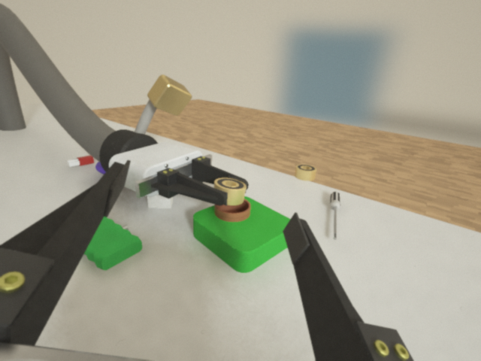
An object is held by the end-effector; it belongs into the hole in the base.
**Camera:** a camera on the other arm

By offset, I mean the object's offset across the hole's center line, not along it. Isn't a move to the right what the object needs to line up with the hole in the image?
Yes
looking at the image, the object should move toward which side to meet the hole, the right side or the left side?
the right side
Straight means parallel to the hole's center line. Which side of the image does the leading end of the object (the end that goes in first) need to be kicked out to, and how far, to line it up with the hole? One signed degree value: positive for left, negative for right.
-7°
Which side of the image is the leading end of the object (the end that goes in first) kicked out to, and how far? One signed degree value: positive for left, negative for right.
7°
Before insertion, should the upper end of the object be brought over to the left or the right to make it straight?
left
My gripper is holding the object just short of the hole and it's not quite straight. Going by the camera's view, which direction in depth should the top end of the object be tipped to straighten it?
Toward the camera
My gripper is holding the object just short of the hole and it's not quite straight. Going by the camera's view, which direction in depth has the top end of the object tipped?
Away from the camera
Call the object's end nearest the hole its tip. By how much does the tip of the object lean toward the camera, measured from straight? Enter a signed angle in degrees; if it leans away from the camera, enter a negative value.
4°
